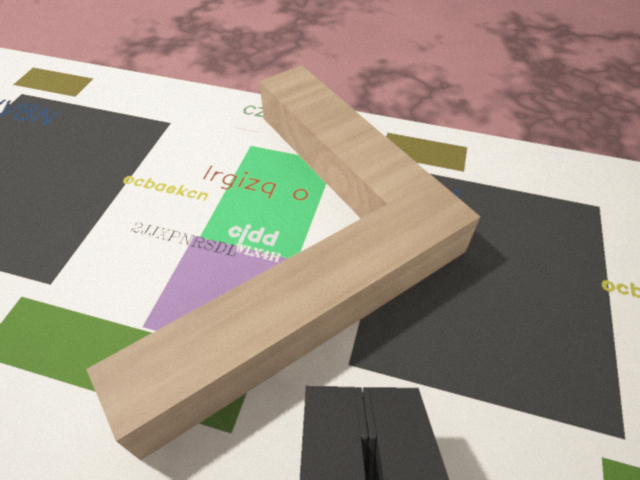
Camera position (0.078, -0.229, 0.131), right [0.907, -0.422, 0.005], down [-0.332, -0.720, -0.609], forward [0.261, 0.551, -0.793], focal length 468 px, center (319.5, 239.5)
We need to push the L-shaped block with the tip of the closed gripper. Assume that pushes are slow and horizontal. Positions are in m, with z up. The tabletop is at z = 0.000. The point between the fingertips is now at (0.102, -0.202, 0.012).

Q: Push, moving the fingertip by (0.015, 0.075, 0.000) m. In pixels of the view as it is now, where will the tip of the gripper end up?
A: (296, 200)

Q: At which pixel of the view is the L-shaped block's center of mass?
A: (321, 226)

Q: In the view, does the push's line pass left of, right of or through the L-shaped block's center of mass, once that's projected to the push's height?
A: Left of it

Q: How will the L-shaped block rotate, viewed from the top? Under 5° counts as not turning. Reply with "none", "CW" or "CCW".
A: CW

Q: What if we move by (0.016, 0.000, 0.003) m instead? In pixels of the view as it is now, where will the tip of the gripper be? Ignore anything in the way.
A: (419, 392)

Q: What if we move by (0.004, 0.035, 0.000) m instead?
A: (316, 304)

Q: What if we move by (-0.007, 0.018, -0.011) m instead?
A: (304, 389)

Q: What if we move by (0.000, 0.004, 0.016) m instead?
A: (356, 386)
